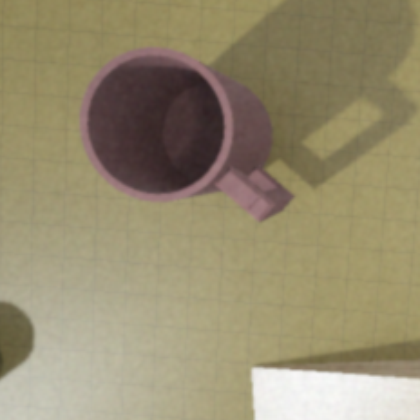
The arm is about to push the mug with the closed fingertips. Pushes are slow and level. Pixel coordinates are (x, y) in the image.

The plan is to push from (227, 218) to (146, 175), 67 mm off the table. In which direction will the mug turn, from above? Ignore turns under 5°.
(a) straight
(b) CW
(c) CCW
b
